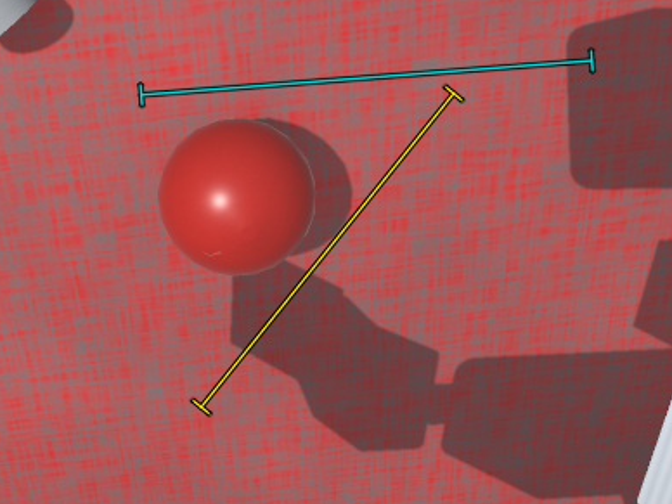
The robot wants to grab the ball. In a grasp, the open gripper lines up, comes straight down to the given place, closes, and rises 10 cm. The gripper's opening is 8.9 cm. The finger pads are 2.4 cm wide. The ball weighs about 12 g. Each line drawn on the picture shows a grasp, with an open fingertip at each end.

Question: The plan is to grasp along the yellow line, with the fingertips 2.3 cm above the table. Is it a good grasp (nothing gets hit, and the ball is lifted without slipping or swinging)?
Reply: No.
